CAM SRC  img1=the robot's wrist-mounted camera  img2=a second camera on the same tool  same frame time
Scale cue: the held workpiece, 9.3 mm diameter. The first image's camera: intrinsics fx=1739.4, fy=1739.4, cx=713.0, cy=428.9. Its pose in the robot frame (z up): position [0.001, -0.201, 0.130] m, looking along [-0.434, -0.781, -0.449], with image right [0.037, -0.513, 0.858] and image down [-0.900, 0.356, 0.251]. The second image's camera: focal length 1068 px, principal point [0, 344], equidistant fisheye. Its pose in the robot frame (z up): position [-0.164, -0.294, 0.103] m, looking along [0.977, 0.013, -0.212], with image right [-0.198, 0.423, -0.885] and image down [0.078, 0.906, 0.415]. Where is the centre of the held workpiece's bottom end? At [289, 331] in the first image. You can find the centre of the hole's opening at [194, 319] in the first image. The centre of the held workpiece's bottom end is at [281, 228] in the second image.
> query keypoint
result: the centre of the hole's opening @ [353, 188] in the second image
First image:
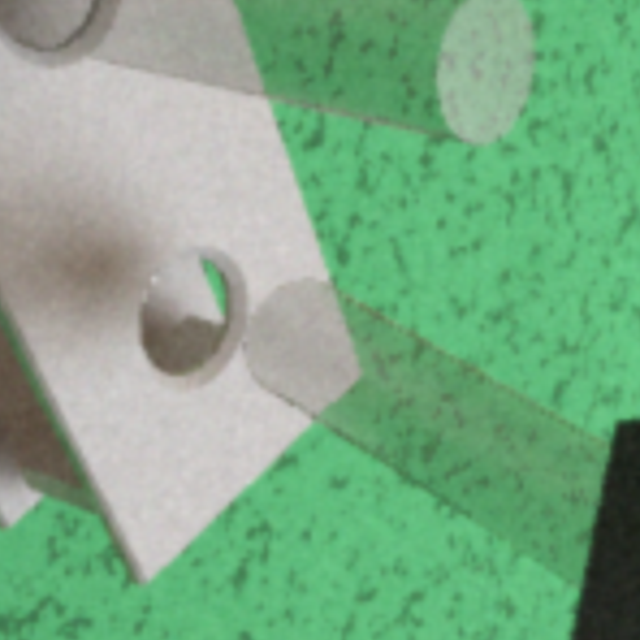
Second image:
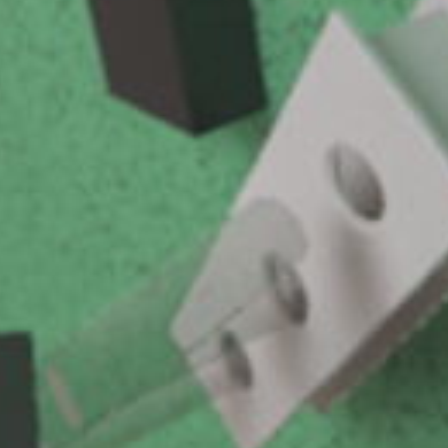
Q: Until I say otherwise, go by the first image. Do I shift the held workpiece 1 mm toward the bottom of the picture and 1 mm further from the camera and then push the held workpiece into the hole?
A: Not yet. Swing the held workpiece's rear end 10 deg toward the top of the picture and 5 deg further from the camera, pivoting on its leading end. Then make that move, and slide it straight in.
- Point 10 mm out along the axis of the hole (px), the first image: [288, 347]
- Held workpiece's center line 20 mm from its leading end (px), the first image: [466, 438]
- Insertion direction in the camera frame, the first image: [-0.86, -0.25, 0.45]
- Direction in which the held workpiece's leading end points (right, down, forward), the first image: [-0.75, -0.40, 0.52]
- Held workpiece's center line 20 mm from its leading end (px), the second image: [162, 319]
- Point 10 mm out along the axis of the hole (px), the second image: [290, 219]
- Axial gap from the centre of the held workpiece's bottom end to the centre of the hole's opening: 11 mm
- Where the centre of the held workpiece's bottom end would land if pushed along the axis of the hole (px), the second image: [348, 195]
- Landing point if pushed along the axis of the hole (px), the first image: [187, 300]
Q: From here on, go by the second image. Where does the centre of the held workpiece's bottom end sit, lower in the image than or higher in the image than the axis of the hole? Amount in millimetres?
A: 1 mm lower
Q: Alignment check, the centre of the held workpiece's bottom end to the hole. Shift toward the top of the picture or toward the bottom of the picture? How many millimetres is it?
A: 1 mm up
